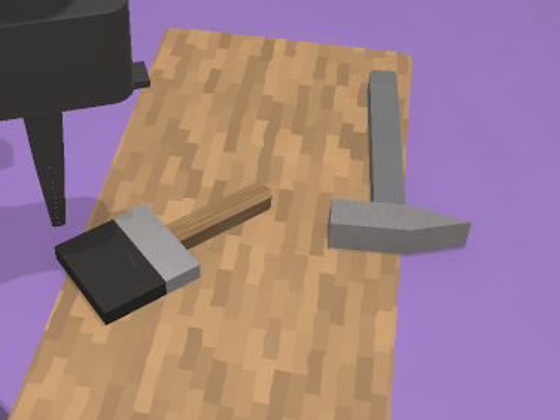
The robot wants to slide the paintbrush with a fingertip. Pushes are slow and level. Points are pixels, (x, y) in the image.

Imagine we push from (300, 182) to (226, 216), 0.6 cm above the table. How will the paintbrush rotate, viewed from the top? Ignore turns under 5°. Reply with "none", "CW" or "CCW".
none
